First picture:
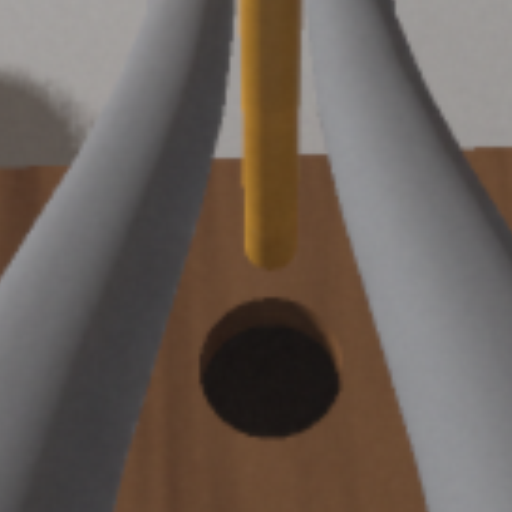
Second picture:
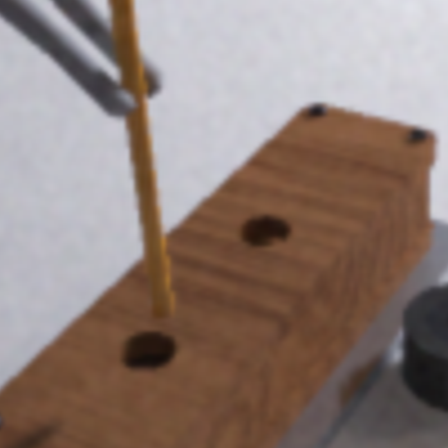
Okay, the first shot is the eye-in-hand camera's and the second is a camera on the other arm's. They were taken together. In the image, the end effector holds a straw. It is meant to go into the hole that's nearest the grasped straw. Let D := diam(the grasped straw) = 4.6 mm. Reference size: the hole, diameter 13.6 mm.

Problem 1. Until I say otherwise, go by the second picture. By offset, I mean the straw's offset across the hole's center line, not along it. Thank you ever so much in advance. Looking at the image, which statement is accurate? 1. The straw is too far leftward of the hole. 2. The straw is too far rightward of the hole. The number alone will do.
2
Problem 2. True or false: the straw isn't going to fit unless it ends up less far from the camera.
False
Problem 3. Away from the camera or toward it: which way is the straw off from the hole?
toward
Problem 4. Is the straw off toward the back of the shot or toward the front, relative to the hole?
Toward the front
